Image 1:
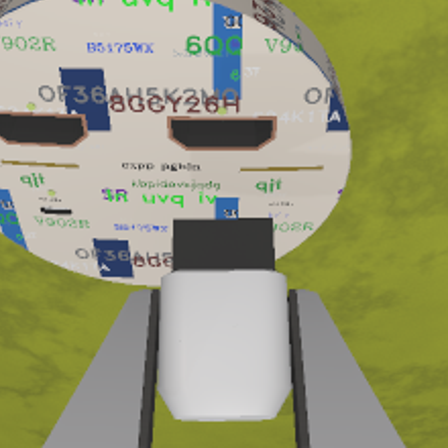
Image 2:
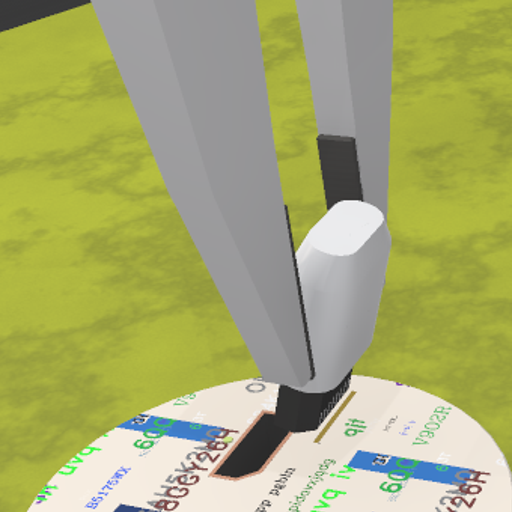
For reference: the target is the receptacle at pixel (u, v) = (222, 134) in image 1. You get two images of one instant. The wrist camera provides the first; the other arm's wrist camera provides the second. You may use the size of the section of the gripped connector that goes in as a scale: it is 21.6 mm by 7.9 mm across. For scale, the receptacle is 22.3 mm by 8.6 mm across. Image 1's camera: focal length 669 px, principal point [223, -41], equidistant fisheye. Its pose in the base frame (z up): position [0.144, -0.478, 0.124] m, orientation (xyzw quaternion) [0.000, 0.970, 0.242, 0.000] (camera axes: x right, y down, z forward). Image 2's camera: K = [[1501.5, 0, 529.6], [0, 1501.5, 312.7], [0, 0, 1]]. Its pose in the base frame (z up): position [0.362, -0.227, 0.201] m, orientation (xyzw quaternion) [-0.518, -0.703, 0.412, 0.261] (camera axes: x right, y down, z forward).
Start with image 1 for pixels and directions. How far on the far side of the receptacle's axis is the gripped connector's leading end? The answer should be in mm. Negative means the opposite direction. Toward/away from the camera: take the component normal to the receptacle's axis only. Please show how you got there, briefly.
Image 1: tip at [223, 224], receptacle at [222, 134]
Image 2: tip at [315, 402], receptacle at [258, 445]
Let g be the gap along the axis, d the offset away from image 1's camera, and s the offset to the right in image 1
s ≈ 0.3 mm
In image 1 it looks 20.6 mm out along the axis: 0.68 g + 0.73 d = 20.6
In image 2 it looks 6.3 mm out along the axis: 0.82 g - 0.33 d + 0.48 s = 6.3
Solving: g = 13.7 mm, d = 15.4 mm
Answer: 15.4
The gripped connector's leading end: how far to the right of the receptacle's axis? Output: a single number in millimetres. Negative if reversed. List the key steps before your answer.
Tip at [223, 224], receptacle at [222, 134]
Gap along the axis ≈ 13.7 mm
Pushed straight in, it lands at [223, 180]
Its miss has a component of 1.2 px right
Scale that way ≈ 4.37 px/mm
Offset = 1.2 / 4.37 = 0.3 mm
Answer: 0.3
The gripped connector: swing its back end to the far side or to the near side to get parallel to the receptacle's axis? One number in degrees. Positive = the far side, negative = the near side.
-17
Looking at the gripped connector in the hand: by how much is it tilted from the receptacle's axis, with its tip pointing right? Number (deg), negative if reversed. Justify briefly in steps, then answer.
Tip at [223, 224]
30 mm back along its center line: [224, 355]
If it were straight, that would be at [222, 340]
The difference has a component of 1.4 px right
At about 5.09 px/mm, that's 1.4 / 5.09 = 0.3 mm
Its back end leans asin(0.3 / 30) = 1° that way, so its tip points left
Answer: -1
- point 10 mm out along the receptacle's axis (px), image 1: [221, 166]
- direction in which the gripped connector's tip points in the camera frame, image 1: [-0.01, -0.70, 0.71]
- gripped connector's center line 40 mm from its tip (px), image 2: [343, 242]
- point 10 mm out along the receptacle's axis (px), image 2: [250, 407]
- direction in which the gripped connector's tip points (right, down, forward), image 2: [-0.22, 0.78, 0.58]
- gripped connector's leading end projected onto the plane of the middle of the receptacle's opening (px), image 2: [324, 456]
